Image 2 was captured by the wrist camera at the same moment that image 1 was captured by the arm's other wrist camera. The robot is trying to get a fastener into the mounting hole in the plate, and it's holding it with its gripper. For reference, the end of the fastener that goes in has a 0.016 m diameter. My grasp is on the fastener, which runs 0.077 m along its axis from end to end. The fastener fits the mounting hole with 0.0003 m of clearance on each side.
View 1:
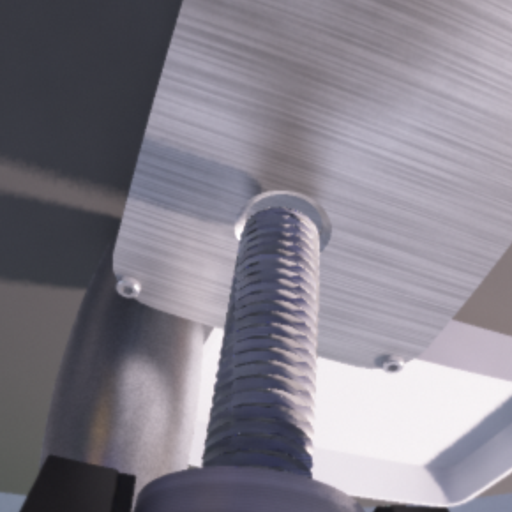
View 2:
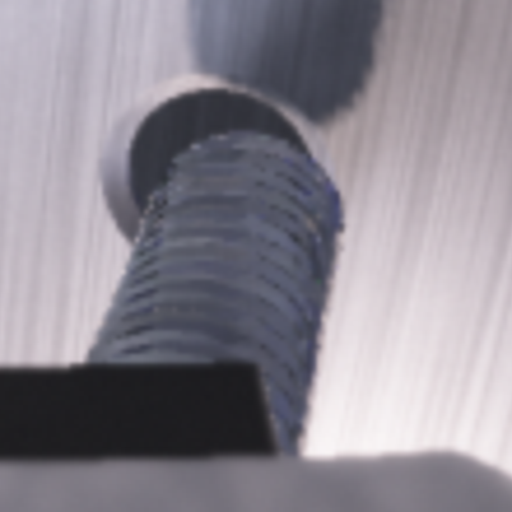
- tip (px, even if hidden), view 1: (280, 237)
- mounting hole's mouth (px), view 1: (283, 229)
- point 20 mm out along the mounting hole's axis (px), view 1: (276, 297)
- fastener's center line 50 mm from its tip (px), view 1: (258, 453)
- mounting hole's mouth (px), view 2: (217, 184)
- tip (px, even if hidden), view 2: (248, 216)
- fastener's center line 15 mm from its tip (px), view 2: (221, 310)
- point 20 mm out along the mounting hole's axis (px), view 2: (164, 300)
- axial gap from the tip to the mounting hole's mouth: 7.2 mm
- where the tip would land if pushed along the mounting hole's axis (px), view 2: (263, 177)
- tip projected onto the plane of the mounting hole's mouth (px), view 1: (282, 214)
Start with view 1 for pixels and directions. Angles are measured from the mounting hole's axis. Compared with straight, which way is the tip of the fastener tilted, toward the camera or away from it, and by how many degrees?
Away from the camera, 3°
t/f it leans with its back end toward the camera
true
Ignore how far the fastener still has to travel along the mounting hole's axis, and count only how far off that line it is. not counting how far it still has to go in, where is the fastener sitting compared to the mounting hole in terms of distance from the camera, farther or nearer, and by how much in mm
nearer, 4.1 mm
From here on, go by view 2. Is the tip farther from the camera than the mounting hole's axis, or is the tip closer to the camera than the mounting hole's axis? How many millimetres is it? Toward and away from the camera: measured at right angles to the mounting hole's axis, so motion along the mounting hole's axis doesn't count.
closer, 2.3 mm
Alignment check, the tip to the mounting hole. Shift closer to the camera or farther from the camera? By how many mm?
farther, 2.3 mm
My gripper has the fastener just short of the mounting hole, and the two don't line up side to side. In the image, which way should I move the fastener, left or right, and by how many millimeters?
Left, 3.4 mm
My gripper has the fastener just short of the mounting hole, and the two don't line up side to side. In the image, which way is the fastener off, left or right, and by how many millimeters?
Right, 3.4 mm
